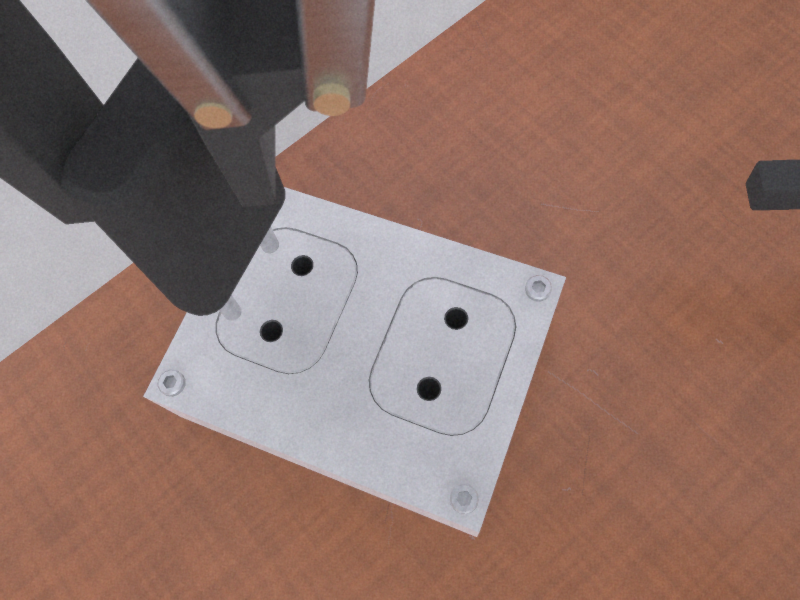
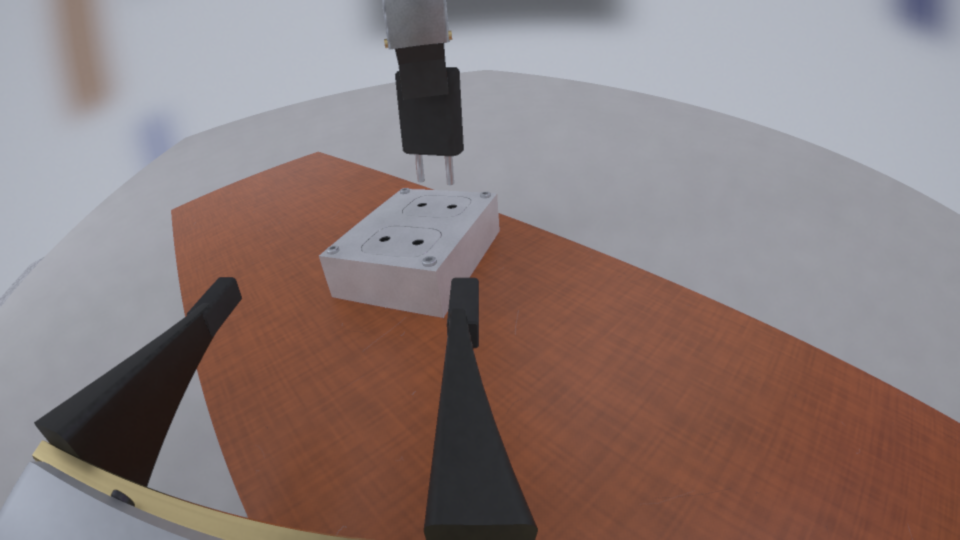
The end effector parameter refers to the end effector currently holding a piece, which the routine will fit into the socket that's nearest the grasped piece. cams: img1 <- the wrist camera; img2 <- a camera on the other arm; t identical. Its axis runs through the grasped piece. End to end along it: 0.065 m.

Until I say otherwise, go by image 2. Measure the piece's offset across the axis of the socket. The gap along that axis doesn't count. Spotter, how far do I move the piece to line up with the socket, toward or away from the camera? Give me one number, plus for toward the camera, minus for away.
+6 mm
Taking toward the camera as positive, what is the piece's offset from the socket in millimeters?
-6 mm
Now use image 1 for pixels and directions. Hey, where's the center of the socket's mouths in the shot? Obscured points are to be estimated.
(287, 297)
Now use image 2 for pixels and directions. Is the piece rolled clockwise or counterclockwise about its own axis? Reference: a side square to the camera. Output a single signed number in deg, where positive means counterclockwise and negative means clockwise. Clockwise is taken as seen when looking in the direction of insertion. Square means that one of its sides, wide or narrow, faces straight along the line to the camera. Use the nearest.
-29
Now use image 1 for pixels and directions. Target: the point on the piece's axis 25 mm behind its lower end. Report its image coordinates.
(220, 229)
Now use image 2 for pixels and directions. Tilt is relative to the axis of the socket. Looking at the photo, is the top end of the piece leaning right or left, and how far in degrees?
Right, 2°
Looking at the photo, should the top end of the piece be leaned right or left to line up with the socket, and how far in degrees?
Left, 2°
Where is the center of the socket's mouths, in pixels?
(436, 205)
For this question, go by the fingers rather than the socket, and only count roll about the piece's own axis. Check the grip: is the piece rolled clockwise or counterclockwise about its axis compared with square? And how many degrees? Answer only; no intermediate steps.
Clockwise, 28 deg
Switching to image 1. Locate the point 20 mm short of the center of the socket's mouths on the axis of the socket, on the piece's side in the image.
(267, 266)
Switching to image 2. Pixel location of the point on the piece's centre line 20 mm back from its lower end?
(432, 149)
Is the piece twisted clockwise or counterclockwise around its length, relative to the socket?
Clockwise
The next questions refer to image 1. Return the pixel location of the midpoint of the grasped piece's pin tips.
(252, 279)
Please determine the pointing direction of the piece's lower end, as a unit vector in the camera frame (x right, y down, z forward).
[0.07, 0.39, 0.92]
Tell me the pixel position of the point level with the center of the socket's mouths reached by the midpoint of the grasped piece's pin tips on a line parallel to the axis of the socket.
(264, 296)
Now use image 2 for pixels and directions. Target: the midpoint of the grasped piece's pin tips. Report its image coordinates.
(435, 182)
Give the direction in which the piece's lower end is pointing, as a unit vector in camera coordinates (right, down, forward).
[0.04, 0.83, 0.55]
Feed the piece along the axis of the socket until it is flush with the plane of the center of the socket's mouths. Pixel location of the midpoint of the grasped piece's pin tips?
(438, 201)
